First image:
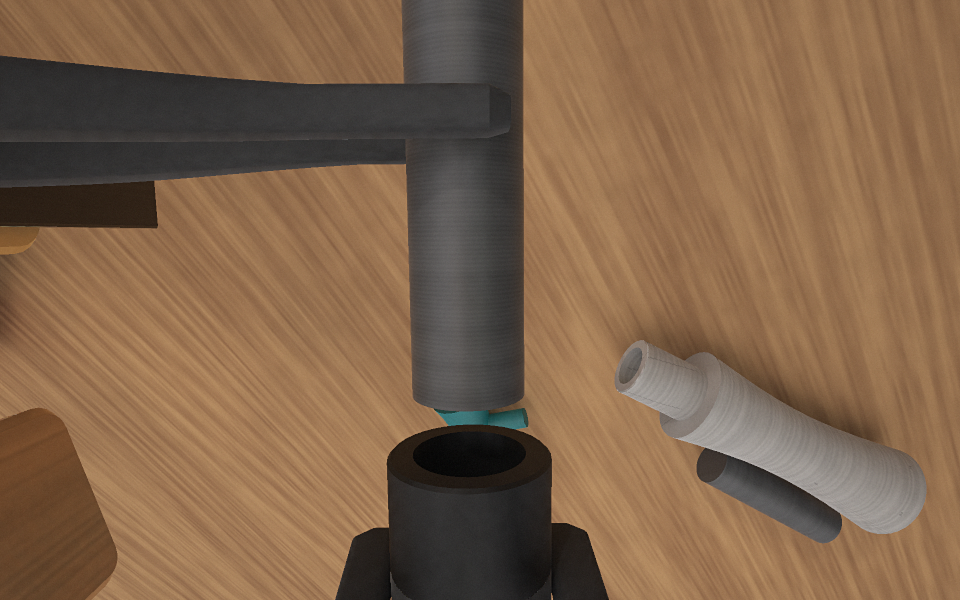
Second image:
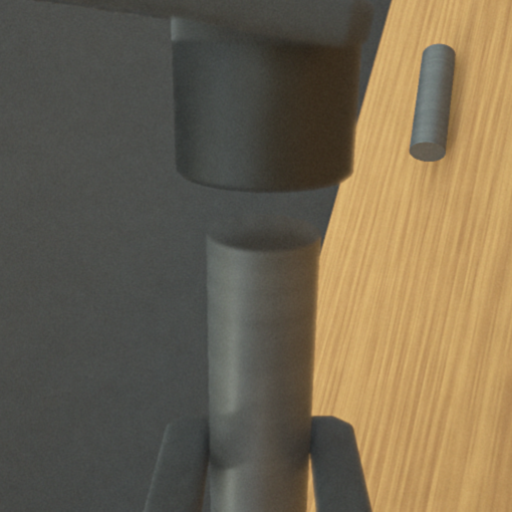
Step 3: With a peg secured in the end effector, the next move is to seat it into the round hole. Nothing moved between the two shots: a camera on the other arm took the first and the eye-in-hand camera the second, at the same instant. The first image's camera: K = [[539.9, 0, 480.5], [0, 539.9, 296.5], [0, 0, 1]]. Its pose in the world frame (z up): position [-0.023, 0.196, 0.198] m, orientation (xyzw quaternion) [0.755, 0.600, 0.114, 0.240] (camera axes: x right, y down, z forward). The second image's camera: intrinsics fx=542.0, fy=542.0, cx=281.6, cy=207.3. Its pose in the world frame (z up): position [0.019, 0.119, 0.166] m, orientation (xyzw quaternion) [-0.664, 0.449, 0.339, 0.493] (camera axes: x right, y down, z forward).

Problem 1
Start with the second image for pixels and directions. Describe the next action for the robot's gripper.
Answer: It's lined up and straight, so slide it straight in.
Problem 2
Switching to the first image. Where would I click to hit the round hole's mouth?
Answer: (469, 451)
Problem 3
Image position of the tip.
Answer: (468, 393)
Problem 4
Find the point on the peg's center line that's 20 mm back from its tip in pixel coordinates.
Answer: (465, 218)
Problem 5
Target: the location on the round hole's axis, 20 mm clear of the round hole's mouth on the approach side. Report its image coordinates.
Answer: (466, 282)
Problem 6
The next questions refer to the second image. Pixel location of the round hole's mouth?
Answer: (265, 170)
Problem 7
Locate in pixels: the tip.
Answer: (263, 231)
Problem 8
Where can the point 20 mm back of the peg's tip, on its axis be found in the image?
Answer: (261, 383)
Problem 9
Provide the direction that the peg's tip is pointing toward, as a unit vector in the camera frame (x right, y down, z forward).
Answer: [0.03, -0.96, -0.29]
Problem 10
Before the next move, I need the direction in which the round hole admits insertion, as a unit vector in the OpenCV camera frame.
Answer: [0.03, -0.96, -0.29]
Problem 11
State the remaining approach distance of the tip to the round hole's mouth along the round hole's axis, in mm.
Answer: 7.1 mm
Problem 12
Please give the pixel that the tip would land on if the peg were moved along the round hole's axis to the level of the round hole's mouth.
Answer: (265, 170)
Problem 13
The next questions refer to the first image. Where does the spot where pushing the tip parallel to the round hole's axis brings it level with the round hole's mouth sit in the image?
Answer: (469, 451)
